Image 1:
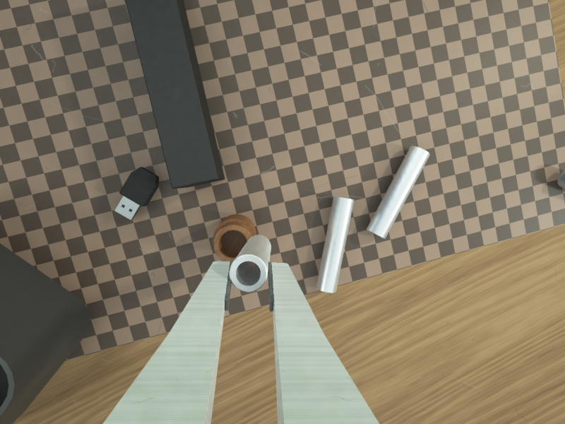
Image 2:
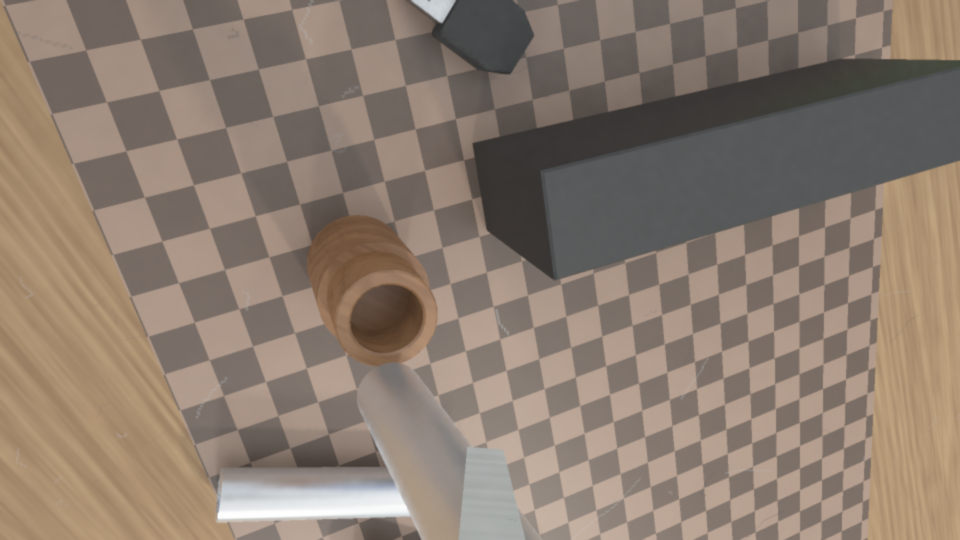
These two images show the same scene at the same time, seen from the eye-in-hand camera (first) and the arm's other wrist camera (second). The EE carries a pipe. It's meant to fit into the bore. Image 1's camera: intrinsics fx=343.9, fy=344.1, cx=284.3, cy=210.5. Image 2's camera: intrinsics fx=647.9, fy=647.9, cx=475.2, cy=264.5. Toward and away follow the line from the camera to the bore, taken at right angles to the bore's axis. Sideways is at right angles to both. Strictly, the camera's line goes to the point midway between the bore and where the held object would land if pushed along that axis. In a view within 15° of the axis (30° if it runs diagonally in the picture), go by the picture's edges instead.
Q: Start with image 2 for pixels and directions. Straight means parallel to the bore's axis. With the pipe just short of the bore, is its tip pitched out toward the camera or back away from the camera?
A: Back away from the camera
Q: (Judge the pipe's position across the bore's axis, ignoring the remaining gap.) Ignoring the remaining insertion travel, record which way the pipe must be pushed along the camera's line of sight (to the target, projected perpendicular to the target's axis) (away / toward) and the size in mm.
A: Toward, 12.9 mm
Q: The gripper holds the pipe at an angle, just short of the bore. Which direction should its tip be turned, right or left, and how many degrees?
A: Right, 4 degrees
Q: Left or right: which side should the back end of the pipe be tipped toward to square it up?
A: Left
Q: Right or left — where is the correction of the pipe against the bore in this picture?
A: Right
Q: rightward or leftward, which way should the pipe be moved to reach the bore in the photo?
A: rightward
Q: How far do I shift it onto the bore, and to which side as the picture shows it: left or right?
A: 6.3 mm to the right
